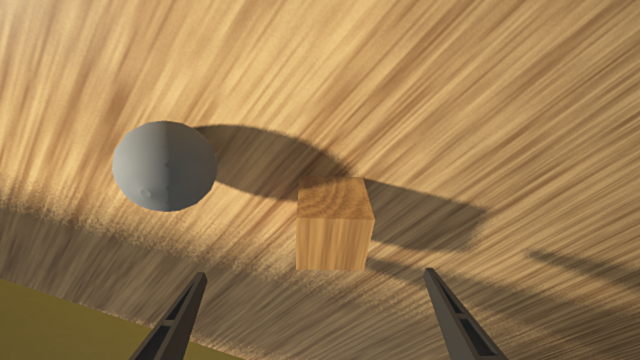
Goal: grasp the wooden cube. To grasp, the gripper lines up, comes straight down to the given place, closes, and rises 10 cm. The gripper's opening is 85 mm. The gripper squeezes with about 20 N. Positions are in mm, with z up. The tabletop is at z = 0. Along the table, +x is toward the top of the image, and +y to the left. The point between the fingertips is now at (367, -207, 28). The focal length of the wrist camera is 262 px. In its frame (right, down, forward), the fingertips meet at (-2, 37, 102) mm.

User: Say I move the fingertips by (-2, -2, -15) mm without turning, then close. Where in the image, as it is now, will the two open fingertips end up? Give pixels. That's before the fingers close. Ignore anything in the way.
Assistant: (222, 249) and (415, 246)

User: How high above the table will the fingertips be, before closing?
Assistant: 13 mm

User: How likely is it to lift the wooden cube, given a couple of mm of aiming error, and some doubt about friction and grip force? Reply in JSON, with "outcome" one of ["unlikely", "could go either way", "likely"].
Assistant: {"outcome": "could go either way"}
